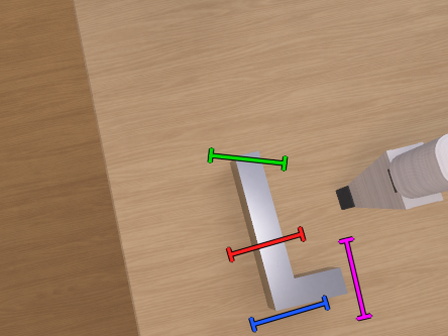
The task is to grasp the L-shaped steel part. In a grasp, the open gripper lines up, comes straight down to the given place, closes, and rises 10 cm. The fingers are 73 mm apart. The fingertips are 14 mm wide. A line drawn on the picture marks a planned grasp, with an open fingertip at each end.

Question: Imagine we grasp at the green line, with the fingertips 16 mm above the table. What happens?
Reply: It swings in the fingers, since they grip too far from its center of mass.
